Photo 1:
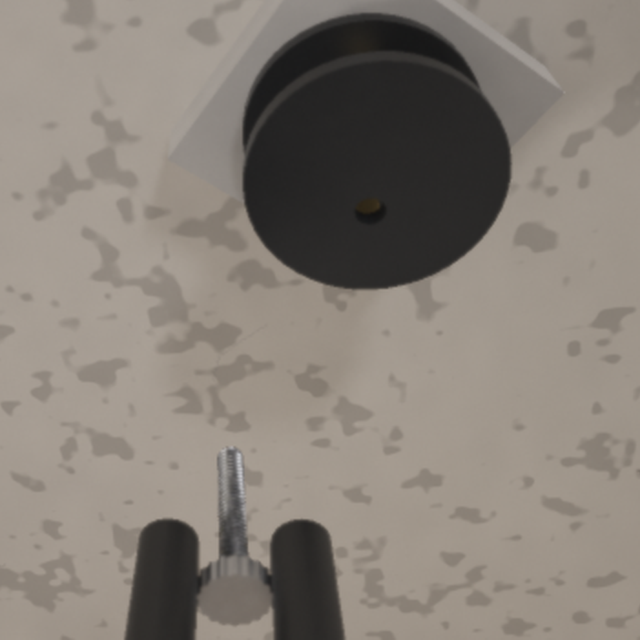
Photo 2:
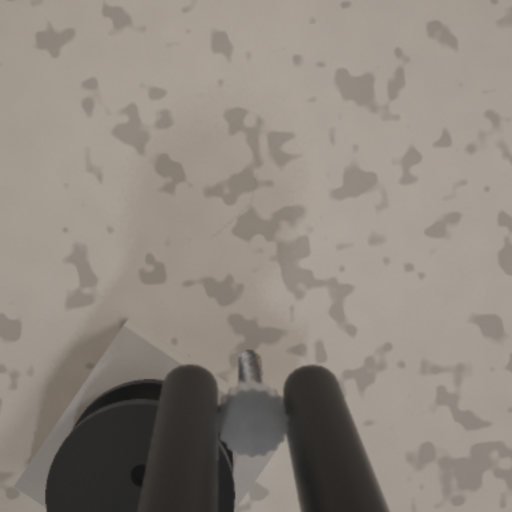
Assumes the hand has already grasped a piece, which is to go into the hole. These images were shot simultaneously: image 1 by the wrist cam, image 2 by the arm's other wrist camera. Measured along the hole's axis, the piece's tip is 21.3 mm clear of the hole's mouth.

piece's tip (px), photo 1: (230, 455)
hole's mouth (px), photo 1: (370, 211)
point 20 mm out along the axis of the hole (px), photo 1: (390, 295)
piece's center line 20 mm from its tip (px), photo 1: (234, 569)
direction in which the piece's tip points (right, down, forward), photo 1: [-0.02, -0.46, 0.89]
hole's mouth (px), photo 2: (142, 475)
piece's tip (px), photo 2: (249, 359)
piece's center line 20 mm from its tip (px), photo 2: (251, 408)
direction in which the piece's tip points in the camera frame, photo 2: [0.03, -0.14, 0.99]
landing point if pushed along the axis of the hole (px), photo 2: (244, 334)
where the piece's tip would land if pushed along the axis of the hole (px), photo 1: (231, 356)
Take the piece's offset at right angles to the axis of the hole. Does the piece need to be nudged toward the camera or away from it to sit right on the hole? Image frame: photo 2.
Away from it
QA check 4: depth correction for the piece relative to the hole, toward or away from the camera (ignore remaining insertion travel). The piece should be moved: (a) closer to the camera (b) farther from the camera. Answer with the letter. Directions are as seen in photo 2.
b
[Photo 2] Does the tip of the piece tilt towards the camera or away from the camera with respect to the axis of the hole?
towards
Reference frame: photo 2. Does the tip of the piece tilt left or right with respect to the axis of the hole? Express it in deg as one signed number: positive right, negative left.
1
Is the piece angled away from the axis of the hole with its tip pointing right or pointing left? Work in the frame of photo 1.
left
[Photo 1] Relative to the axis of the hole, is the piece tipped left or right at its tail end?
right
